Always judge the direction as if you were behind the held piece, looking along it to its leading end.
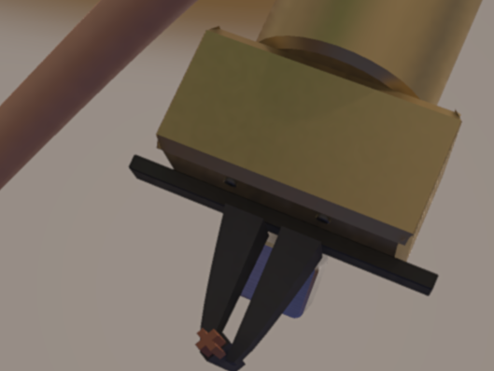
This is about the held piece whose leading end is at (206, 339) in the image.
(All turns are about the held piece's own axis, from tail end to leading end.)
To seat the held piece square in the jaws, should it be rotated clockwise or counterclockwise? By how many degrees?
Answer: 27° clockwise
